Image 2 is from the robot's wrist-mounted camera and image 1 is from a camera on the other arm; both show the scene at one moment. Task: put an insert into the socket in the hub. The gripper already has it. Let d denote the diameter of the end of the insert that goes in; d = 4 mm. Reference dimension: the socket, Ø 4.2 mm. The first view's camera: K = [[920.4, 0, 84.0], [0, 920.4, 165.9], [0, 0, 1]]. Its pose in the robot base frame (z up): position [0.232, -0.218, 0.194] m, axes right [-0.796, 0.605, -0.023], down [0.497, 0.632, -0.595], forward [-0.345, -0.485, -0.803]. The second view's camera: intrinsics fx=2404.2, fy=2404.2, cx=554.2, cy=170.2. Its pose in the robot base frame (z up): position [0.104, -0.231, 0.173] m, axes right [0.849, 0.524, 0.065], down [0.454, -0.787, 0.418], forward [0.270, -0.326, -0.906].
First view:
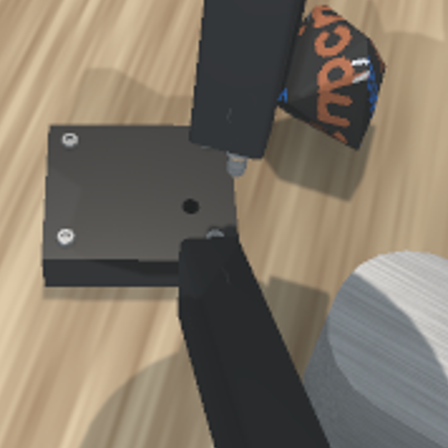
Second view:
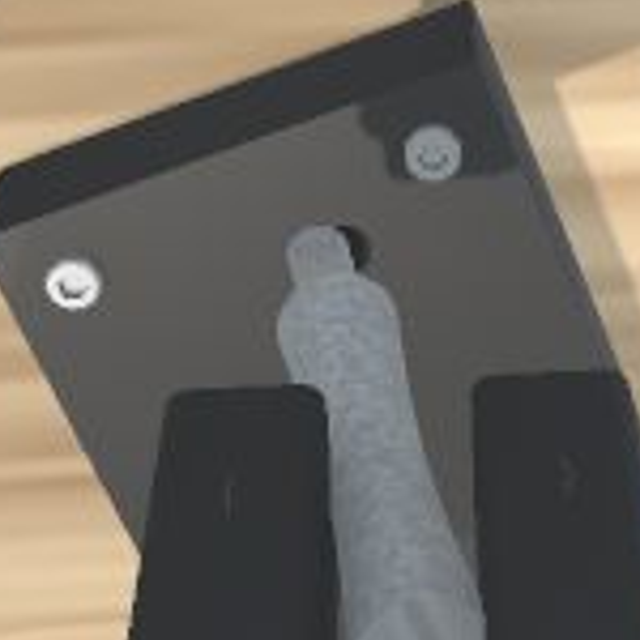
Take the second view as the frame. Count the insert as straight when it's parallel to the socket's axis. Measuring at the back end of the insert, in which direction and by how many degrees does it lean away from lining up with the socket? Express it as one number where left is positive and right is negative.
-8°
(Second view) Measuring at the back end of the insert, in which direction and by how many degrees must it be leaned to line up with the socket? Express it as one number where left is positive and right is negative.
+8°
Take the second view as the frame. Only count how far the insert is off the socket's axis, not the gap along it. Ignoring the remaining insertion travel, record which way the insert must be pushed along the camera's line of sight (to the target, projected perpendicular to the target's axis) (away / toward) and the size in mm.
Away, 8.8 mm
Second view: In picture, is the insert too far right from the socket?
No
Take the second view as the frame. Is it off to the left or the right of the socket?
left
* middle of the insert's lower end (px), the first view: [236, 169]
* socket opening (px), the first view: [190, 206]
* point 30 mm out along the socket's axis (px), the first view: [200, 126]
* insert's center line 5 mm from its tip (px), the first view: [238, 158]
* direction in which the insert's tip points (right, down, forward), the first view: [0.06, 0.48, 0.87]
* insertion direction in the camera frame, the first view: [0.02, 0.59, 0.80]
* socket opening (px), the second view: [343, 251]
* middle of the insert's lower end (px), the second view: [317, 251]
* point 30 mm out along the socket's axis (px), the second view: [335, 465]
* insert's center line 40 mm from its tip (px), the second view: [406, 588]
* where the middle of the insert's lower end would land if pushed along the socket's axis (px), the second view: [323, 142]
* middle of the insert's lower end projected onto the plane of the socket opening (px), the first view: [228, 213]
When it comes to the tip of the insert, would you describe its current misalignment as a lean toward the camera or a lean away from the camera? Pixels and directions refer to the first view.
Away
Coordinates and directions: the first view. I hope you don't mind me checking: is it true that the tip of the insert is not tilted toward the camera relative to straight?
Yes
